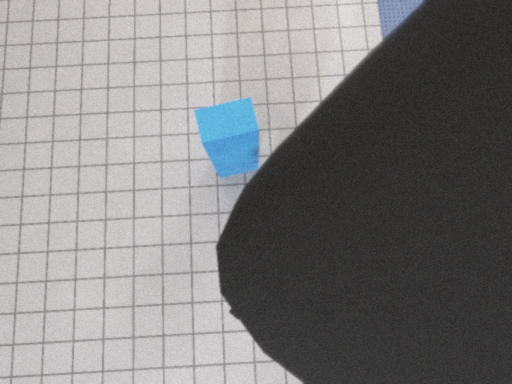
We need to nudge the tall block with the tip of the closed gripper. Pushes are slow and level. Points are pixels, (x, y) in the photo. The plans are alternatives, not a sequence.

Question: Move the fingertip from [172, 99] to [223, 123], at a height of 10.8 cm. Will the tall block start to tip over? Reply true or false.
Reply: true

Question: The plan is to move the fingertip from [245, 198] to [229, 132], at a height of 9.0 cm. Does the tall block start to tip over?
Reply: Yes
